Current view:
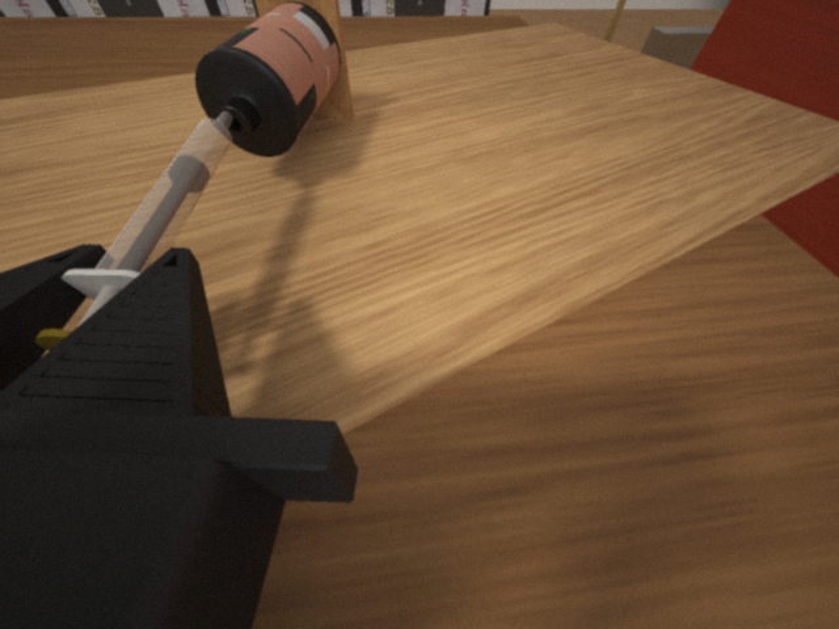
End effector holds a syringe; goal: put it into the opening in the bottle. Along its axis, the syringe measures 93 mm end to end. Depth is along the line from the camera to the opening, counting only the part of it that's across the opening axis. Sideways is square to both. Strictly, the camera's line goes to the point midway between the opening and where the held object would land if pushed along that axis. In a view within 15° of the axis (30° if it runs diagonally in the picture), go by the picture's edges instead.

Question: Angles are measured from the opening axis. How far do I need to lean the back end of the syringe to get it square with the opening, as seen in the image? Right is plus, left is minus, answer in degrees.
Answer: -6°

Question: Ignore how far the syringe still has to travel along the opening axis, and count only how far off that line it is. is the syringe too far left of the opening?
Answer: yes

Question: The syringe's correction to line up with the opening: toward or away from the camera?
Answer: Away

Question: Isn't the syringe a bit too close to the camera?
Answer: Yes
